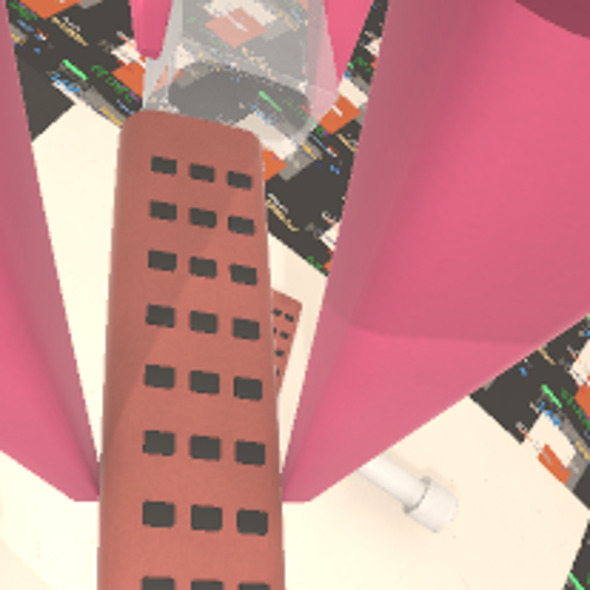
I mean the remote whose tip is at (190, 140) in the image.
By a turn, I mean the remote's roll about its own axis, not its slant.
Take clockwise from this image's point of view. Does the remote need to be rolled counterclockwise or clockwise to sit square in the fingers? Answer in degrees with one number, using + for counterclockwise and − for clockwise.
16.7
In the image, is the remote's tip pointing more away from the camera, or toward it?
away
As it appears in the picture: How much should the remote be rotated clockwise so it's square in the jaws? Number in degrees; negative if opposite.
-16.7
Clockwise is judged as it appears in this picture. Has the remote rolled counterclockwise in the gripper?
no
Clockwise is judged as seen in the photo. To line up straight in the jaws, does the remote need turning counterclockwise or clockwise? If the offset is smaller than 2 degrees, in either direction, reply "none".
counterclockwise
